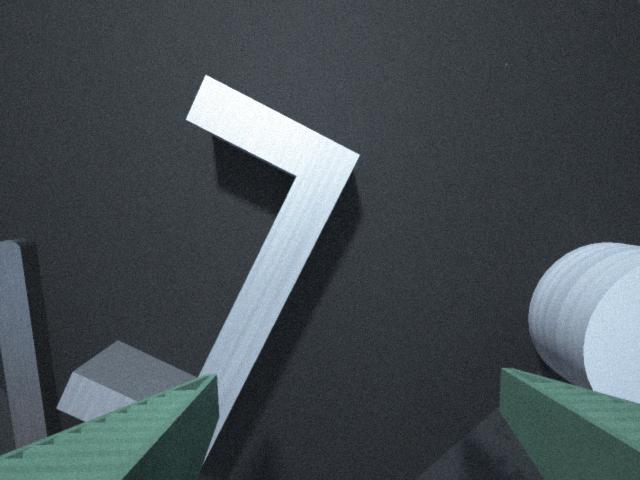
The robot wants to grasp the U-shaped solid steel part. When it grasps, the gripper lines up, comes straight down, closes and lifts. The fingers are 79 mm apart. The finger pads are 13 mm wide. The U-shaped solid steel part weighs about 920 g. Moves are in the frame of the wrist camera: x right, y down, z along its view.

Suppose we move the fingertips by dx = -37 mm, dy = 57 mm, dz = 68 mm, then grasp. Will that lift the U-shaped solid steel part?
No.
